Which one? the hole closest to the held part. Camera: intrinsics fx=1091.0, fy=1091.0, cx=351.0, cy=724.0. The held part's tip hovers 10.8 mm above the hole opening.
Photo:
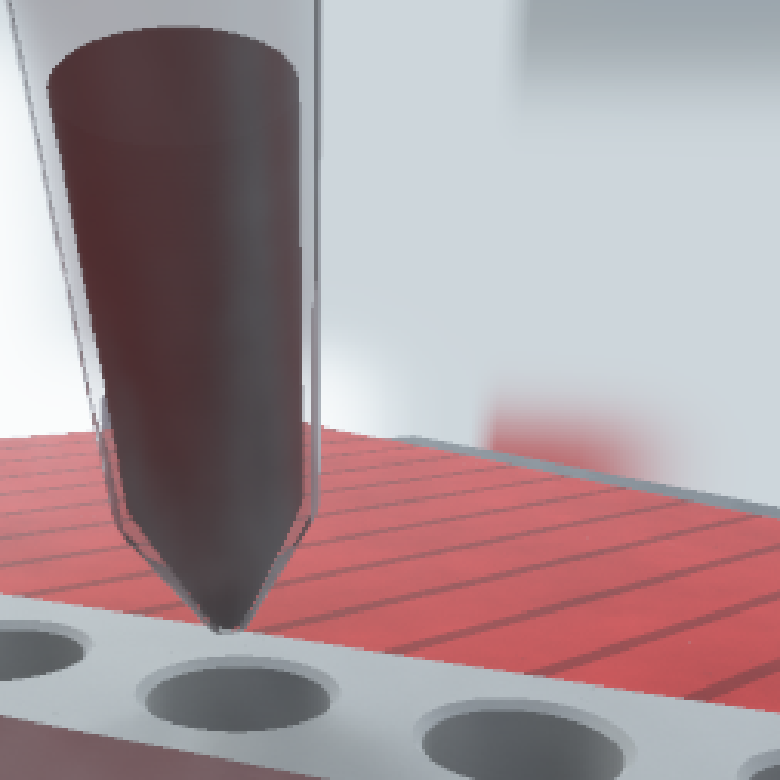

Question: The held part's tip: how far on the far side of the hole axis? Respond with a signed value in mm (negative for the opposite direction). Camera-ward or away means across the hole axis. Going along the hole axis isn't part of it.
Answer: -1.1
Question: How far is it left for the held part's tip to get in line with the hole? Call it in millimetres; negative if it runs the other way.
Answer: -1.3
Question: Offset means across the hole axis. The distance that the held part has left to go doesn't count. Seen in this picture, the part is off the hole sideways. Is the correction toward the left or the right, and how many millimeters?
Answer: Toward the right, 1.3 mm
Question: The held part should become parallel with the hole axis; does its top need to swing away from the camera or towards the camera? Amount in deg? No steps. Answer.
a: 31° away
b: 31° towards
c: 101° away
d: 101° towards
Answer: a
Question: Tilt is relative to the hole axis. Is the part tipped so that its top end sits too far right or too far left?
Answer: left
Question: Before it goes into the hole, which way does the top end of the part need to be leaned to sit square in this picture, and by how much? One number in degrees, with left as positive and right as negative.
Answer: -3°
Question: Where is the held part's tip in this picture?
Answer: (227, 618)
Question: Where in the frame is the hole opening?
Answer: (238, 690)
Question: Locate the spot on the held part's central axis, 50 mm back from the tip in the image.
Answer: (193, 274)
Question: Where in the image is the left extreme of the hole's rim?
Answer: (144, 691)
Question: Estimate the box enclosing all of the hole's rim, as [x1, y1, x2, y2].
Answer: [145, 658, 330, 727]
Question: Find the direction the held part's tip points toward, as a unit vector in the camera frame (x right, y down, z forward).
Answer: [-0.03, 0.57, 0.82]
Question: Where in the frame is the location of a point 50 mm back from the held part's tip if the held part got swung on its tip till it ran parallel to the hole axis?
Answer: (222, 200)
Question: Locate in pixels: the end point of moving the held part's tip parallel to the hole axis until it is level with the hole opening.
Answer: (228, 693)
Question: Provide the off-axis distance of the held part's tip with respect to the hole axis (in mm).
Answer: 1.8 mm
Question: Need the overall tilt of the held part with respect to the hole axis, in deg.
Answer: 32°
